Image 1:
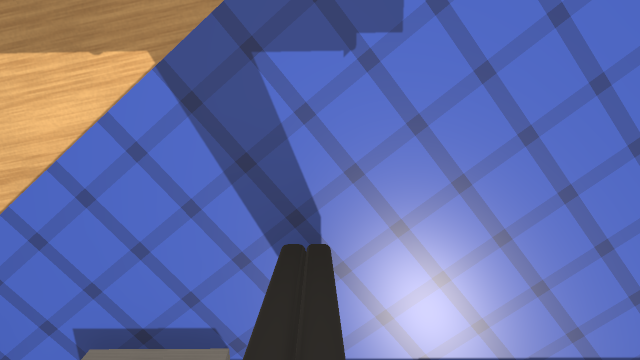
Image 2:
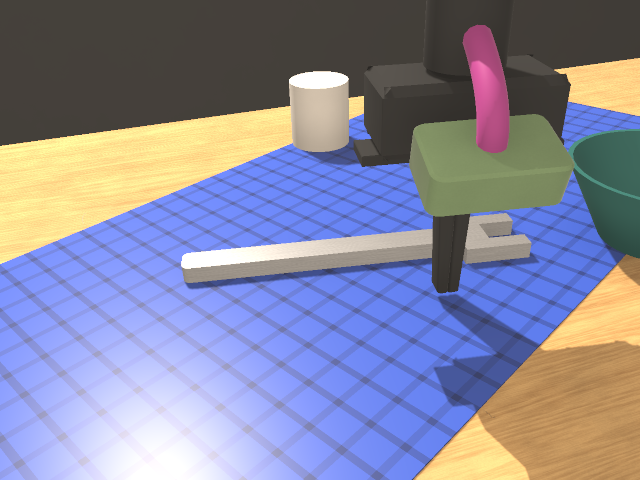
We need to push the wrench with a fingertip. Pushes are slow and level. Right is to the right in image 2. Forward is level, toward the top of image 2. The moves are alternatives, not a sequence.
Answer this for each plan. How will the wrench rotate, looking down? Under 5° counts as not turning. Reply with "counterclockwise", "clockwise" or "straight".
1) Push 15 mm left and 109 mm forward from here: counterclockwise
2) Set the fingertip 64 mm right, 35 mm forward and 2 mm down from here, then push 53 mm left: straight
